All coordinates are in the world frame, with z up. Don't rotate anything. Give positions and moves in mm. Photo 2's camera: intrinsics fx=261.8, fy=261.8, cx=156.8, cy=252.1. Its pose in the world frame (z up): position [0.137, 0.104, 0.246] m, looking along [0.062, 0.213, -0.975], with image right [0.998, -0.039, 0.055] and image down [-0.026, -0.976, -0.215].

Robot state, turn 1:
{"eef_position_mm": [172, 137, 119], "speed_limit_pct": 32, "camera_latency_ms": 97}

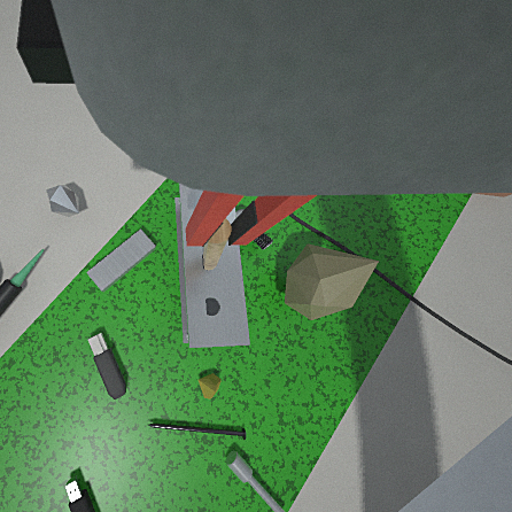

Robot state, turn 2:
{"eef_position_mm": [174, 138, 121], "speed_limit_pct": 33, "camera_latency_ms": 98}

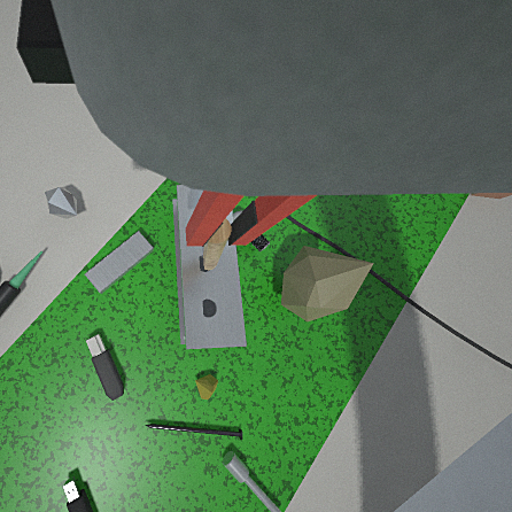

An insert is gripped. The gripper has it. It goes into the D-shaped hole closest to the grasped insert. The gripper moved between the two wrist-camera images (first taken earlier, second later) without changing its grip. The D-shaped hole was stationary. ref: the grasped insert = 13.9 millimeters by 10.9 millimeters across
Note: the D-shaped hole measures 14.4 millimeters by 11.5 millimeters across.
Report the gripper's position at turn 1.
[172, 137, 119]

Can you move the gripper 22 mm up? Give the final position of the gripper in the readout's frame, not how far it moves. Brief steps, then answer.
Now at [174, 138, 121]
Move by [0, 0, 22]
x: 174 + 0 = 174
y: 138 + 0 = 138
z: 121 + 22 = 143
So: [174, 138, 143]

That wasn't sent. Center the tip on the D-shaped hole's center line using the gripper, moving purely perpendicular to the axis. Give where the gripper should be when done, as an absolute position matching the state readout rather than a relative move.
[173, 138, 121]
